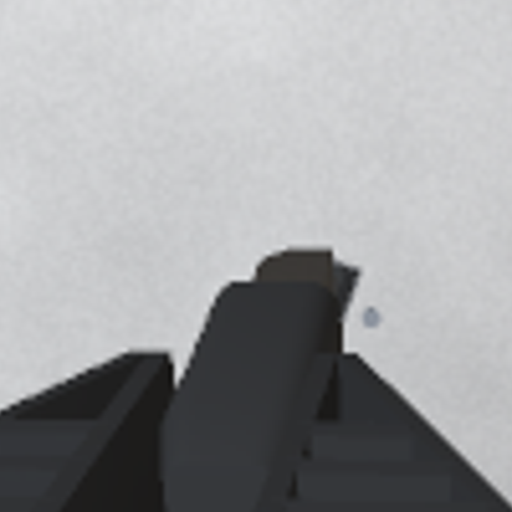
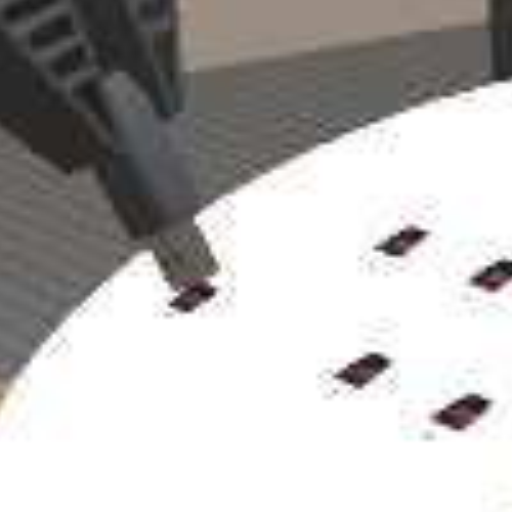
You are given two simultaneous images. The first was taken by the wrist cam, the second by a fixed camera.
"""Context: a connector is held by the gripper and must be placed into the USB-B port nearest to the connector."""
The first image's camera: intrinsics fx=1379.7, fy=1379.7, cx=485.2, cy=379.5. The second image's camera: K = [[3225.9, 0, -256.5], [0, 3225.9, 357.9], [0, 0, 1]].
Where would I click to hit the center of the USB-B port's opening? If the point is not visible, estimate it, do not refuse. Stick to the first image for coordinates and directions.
(310, 296)
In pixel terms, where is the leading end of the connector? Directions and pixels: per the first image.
(298, 284)
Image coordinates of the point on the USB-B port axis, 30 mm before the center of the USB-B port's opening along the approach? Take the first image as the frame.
(317, 380)
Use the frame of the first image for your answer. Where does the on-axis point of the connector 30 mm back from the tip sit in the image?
(248, 444)
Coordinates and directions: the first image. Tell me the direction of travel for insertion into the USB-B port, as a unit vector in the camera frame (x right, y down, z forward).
[-0.14, -0.29, 0.95]
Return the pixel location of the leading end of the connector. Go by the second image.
(199, 280)
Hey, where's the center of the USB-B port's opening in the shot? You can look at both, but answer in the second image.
(194, 297)
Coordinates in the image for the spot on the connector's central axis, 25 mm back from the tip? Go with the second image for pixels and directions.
(133, 158)
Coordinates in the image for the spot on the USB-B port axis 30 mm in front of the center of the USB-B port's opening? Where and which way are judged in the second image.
(124, 159)
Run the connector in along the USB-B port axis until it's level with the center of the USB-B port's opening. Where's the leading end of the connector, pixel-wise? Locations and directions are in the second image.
(205, 293)
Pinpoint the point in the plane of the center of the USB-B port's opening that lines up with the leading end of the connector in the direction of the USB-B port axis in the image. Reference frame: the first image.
(298, 277)
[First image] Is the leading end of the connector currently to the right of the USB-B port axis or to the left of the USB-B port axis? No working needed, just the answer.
left
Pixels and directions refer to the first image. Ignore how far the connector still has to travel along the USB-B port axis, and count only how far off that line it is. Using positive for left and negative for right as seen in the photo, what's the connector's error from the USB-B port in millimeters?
+1.1 mm
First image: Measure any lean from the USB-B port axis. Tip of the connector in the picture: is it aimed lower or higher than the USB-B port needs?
higher
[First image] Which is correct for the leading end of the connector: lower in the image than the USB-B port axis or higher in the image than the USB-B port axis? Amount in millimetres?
higher, 2.0 mm
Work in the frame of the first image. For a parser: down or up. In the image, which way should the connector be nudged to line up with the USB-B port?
down
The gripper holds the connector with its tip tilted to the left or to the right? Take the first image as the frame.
The tip is tilted to the right.
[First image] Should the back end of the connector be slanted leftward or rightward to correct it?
It should be slanted rightward.
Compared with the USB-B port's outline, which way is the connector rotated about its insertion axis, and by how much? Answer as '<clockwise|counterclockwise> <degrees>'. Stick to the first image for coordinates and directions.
counterclockwise 22
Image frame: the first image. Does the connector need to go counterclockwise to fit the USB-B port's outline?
No
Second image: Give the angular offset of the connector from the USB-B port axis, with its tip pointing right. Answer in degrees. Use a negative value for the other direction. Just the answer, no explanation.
2
